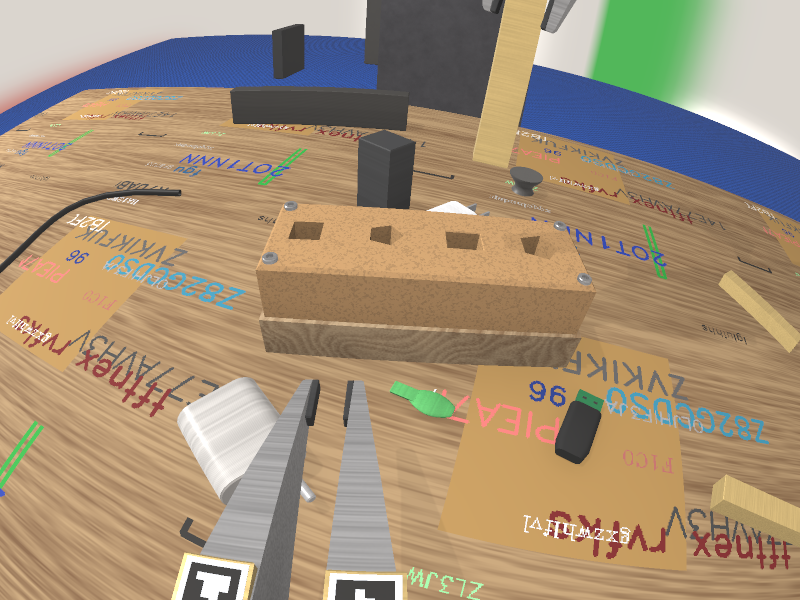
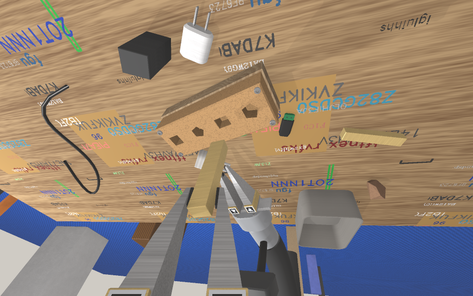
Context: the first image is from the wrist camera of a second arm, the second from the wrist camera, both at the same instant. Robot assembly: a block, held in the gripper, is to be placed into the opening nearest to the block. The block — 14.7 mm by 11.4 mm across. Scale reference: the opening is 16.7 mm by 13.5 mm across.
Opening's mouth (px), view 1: (464, 240)
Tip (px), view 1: (489, 160)
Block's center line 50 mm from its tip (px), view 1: (515, 46)
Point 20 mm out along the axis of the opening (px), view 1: (471, 204)
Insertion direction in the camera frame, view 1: [-0.07, 0.73, 0.68]
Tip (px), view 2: (219, 145)
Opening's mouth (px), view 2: (222, 122)
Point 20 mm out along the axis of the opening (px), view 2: (219, 132)
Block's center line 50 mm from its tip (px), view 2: (209, 179)
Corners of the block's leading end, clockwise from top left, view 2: (211, 142), (224, 139), (228, 148), (215, 150)
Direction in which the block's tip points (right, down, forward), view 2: [0.11, -0.60, 0.79]
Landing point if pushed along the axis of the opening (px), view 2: (225, 121)
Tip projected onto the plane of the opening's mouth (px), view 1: (473, 241)
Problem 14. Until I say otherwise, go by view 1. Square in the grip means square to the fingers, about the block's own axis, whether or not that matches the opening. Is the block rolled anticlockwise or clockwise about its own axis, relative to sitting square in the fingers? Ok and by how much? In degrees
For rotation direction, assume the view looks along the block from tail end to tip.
Anticlockwise, 18°
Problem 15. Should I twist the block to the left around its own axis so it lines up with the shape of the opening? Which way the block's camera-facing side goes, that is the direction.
No
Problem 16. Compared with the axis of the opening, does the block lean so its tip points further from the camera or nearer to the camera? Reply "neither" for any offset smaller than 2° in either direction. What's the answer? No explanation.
Nearer
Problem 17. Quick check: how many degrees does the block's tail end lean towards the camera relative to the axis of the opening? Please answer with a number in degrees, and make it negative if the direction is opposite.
-7
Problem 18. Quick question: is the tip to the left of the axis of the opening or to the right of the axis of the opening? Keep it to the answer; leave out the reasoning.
Right
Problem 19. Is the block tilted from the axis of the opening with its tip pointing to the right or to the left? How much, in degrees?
Left, 3°
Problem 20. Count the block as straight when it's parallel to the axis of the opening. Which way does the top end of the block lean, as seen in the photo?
Right
